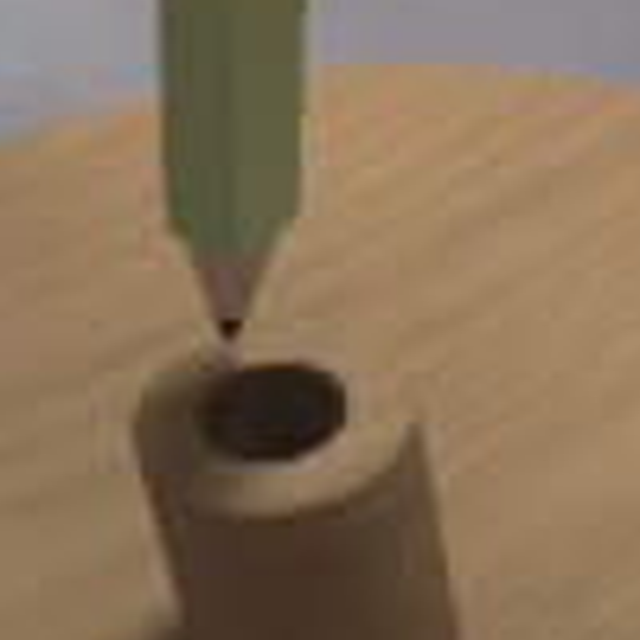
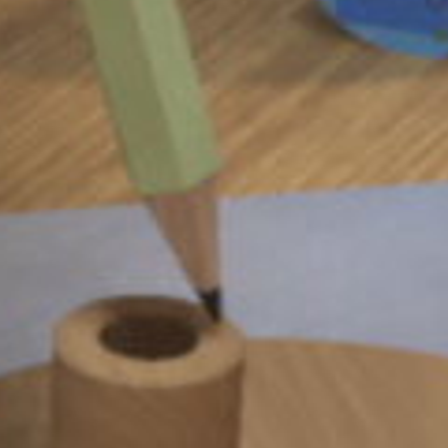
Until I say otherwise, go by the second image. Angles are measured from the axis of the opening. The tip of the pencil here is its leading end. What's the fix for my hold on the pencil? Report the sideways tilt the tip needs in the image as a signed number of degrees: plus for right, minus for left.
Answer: -16°

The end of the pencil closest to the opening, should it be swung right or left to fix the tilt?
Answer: It should be swung left.

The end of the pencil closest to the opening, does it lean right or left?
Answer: It leans right.

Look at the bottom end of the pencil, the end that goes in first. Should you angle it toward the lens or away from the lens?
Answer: toward

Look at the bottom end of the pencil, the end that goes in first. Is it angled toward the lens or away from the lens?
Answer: away

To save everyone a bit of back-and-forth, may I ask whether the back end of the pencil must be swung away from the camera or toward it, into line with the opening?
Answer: Away

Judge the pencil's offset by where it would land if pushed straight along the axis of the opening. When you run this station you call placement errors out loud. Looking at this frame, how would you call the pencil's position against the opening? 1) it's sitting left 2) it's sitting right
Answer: 2

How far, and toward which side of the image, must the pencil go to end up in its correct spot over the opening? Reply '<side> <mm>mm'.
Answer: left 6.0mm
